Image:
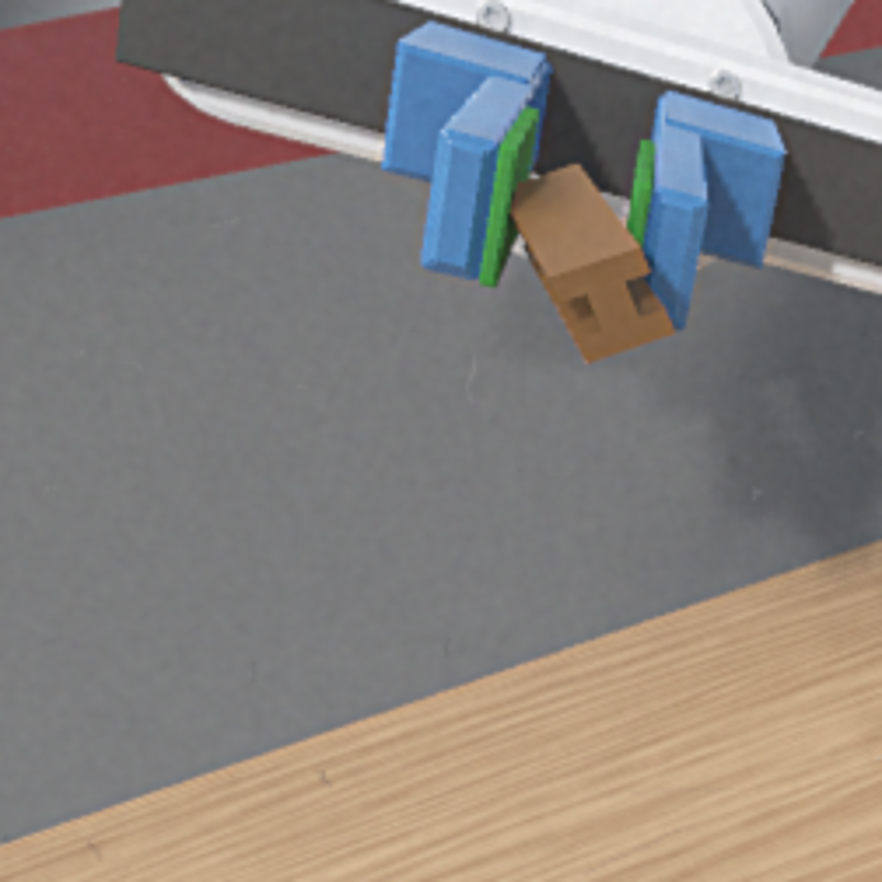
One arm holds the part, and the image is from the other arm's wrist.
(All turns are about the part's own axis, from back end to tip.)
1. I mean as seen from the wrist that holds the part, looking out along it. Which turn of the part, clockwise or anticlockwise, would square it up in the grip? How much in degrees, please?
32° anticlockwise
